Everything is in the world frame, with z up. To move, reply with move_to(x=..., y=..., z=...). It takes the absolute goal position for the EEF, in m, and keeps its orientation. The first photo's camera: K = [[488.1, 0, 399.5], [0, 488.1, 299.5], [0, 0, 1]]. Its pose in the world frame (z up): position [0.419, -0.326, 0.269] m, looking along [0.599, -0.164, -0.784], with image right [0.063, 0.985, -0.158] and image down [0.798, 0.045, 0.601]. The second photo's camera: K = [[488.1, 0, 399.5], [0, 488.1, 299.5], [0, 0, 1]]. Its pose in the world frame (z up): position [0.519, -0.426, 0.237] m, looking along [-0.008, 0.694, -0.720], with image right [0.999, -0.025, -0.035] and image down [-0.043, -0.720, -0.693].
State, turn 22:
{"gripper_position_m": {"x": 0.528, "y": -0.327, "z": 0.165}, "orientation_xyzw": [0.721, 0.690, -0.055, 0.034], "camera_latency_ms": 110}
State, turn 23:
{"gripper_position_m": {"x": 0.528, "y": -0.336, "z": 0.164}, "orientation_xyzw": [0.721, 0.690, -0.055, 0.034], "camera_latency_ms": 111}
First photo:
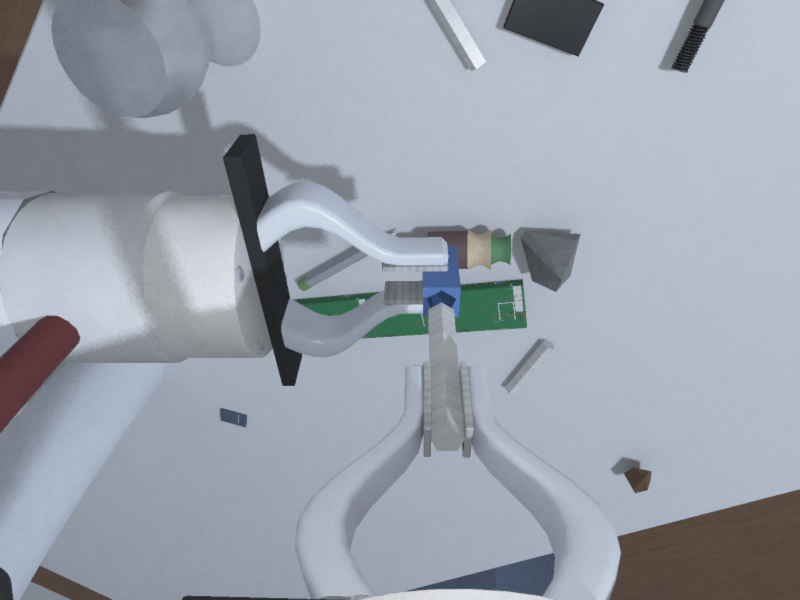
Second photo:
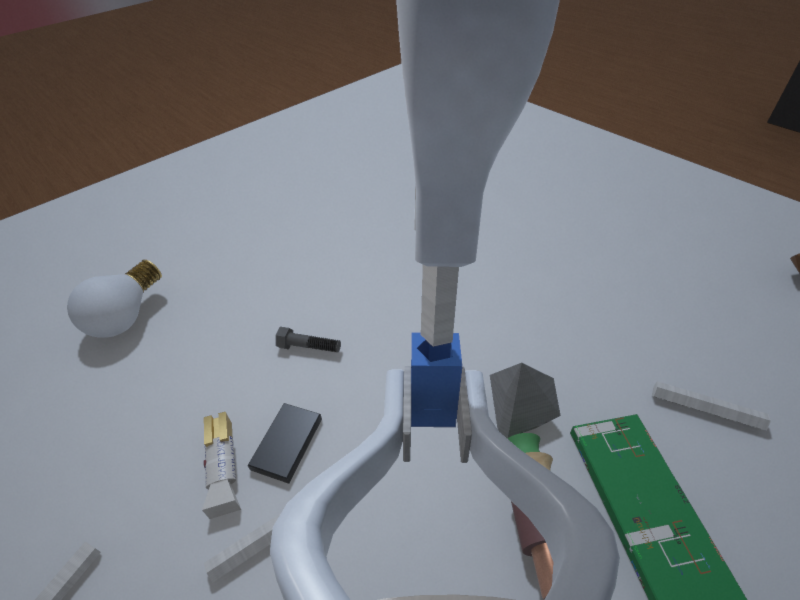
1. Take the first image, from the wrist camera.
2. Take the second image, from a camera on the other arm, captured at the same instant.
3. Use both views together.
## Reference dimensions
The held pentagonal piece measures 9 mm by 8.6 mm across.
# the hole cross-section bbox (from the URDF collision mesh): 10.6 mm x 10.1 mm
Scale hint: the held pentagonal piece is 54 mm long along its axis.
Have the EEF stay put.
move_to(x=0.528, y=-0.336, z=0.164)
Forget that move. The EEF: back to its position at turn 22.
move_to(x=0.528, y=-0.327, z=0.165)
